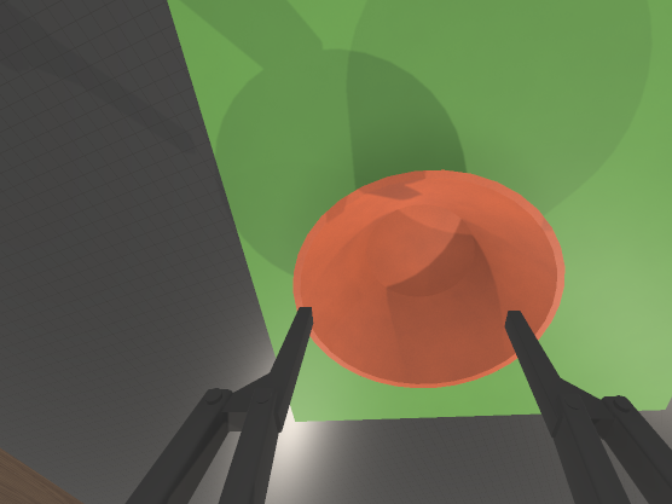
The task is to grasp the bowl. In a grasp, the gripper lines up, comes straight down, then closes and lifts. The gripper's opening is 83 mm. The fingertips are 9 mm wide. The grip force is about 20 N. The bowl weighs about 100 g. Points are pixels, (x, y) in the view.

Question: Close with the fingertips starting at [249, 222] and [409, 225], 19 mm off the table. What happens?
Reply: It swings in the fingers, since they grip too far from its center of mass.
